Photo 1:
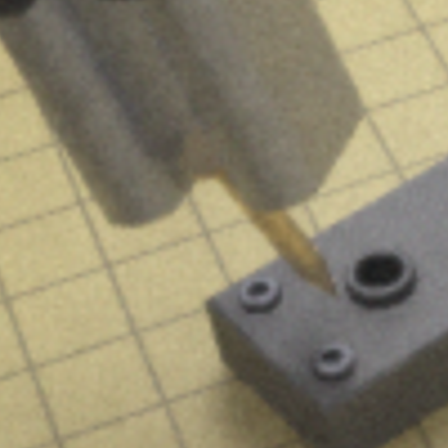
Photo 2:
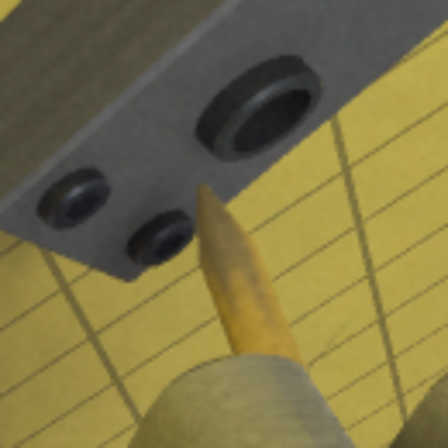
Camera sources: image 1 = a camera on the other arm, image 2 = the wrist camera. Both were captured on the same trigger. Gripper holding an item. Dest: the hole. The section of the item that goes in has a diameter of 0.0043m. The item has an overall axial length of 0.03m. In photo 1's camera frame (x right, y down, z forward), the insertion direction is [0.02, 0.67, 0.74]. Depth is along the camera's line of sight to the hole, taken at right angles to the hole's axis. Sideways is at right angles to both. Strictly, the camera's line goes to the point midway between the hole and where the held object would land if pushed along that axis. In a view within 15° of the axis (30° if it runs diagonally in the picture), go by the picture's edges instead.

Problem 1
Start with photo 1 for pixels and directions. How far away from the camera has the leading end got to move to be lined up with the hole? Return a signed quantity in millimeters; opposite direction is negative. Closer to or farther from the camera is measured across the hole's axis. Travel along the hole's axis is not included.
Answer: 3.3

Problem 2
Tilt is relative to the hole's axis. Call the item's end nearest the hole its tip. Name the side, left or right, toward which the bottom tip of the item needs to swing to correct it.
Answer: left

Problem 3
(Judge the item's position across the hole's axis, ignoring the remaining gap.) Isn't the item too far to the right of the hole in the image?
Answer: No

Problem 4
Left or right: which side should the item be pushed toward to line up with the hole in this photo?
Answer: right

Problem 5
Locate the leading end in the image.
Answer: (336, 296)

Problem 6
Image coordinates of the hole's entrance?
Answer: (379, 270)

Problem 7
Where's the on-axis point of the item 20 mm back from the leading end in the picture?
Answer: (255, 199)

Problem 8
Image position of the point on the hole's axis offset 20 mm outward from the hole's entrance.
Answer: (355, 158)

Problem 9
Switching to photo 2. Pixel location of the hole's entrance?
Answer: (271, 121)

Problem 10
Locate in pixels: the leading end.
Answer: (201, 185)

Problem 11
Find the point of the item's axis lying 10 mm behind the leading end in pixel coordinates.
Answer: (241, 290)

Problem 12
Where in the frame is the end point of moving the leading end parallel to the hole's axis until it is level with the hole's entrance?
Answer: (199, 183)

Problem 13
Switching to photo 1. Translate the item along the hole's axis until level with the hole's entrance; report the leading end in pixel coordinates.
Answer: (336, 297)

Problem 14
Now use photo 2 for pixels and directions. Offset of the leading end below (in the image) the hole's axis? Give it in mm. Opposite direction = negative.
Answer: 6.9

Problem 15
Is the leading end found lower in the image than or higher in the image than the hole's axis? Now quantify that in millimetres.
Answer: 6.9 mm lower
